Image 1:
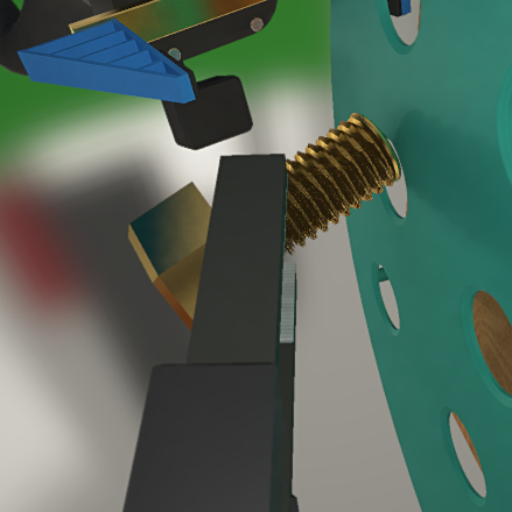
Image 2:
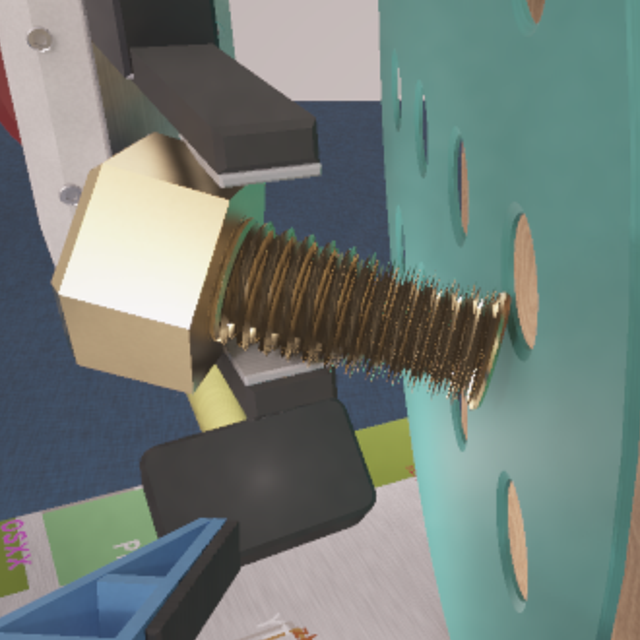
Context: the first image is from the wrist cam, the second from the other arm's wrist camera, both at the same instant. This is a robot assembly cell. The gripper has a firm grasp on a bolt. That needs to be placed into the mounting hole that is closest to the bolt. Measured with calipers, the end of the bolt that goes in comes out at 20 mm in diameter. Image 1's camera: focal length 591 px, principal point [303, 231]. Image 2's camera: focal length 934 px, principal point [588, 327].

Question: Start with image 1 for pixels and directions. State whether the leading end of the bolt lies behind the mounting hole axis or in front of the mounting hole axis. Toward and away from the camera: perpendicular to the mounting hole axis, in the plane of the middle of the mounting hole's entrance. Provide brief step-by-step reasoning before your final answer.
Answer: Image 1: tip at [377, 146], mounting hole at [388, 179]
Image 2: tip at [494, 352], mounting hole at [517, 282]
Let g be the gap along the axis, d the offset away from image 1's camera, and s the offset downward in image 1
s ≈ -8.7 mm
In image 1 it looks 0.8 mm out along the axis: 0.96 g + 0.3 d + 0.01 s = 0.8
In image 2 it looks 4.4 mm out along the axis: 0.97 g - 0.21 d + 0.07 s = 4.4
Solving: g = 3.4 mm, d = -8.0 mm
So: in front
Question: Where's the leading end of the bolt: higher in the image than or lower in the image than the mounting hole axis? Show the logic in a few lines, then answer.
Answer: Tip at [377, 146], mounting hole at [388, 179]
Gap along the axis ≈ 3.4 mm
Pushed straight in, it lands at [390, 142]
Its miss has a component of 35.0 px toward the top of the picture
Scale that way ≈ 4.03 px/mm
Offset = 35.0 / 4.03 = 8.7 mm
So: higher
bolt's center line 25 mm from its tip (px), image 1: [292, 205]
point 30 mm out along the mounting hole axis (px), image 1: [275, 206]
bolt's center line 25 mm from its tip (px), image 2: [336, 307]
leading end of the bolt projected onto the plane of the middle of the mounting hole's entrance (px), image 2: [515, 350]
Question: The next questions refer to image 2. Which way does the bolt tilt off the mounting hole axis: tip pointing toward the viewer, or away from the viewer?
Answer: toward
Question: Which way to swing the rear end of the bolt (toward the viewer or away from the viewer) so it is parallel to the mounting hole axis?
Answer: toward
